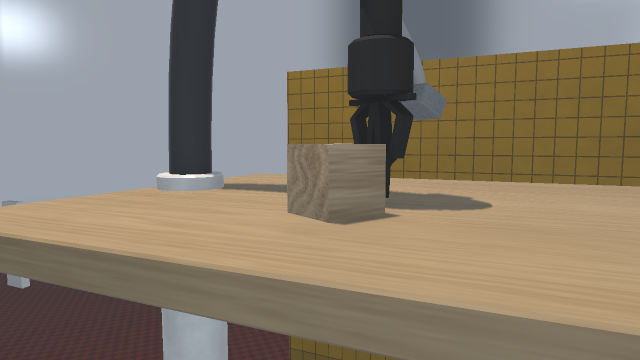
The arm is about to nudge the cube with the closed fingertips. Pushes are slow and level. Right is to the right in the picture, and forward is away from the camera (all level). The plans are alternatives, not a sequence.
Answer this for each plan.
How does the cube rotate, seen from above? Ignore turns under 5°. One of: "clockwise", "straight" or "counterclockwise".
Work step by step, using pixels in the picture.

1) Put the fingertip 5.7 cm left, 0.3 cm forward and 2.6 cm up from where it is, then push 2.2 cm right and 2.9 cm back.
Center of mass: (335, 179)
Path: (323, 171) to (346, 173)
Looking along the push, its line passes 2.9 cm left of the center of mass.
Pushing on the left turns it clockwise.
Answer: clockwise

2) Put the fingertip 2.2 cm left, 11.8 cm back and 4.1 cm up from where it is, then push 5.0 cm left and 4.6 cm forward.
Center of mass: (335, 179)
Path: (372, 162) to (306, 160)
Looking along the push, its line passes 2.6 cm left of the center of mass.
Pushing on the left turns it clockwise.
Answer: clockwise
